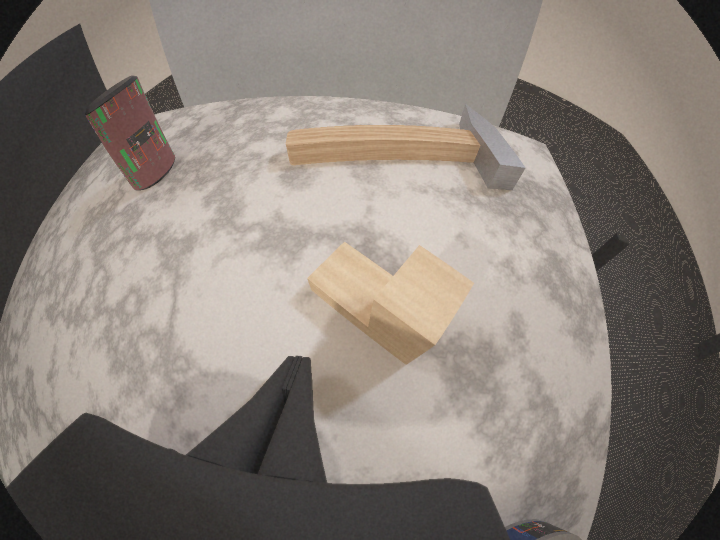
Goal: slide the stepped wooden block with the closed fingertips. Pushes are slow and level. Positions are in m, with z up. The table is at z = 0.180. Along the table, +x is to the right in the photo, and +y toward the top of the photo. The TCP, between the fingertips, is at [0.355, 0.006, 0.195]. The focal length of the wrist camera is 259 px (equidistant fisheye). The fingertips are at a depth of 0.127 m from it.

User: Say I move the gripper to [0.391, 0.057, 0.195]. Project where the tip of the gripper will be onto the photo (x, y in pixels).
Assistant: [368, 282]

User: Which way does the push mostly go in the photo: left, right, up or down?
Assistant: up

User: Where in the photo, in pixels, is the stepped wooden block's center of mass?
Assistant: [392, 304]

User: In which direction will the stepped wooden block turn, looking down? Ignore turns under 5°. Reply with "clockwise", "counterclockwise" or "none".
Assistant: clockwise
